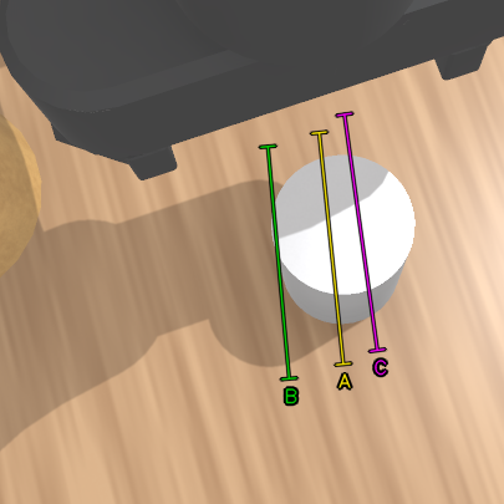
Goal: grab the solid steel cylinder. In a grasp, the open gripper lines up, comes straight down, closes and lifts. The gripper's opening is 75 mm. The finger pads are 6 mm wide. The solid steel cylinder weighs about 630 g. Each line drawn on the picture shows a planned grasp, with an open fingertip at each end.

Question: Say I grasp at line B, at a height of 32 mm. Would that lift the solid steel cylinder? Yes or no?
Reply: No
